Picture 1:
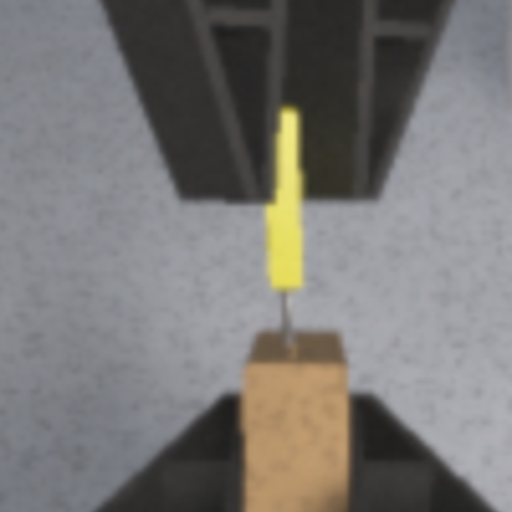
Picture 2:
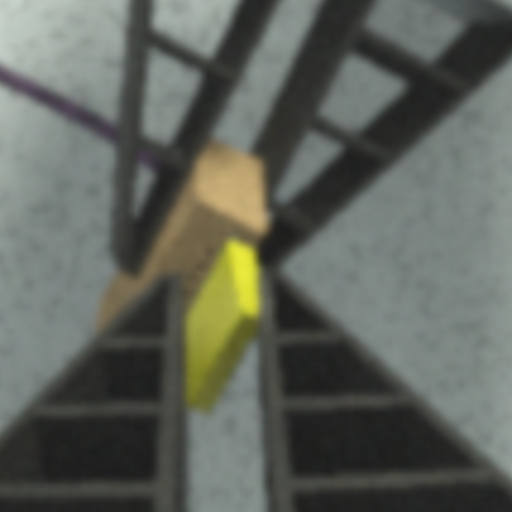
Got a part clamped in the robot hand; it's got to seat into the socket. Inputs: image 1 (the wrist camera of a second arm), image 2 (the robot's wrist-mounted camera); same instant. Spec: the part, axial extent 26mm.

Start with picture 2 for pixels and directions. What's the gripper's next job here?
Tilt the part's tail end 3.8 deg left, pivoting on its tip. Turn it 2.4 deg clockwise, as seen from its tail end. Move the part 3 mm left and 4 mm farther from the camera. Then slide it straight in.

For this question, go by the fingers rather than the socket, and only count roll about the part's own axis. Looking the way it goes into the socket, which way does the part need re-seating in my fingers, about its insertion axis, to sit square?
Counterclockwise

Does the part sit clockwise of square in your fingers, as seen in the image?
Yes

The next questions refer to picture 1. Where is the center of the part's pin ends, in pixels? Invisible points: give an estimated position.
(287, 334)

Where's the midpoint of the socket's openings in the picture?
(294, 350)

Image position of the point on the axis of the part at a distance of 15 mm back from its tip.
(281, 204)

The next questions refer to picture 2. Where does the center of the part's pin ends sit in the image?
(211, 270)

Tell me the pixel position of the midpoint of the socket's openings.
(189, 286)

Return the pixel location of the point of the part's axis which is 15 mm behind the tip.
(219, 322)

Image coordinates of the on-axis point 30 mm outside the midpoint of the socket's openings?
(187, 405)

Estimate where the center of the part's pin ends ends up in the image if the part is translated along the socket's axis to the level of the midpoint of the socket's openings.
(211, 262)

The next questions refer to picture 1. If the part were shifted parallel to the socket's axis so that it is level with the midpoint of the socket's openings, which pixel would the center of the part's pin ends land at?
(287, 355)

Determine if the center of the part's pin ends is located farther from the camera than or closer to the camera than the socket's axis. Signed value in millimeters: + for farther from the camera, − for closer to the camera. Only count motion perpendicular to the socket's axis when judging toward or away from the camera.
-5
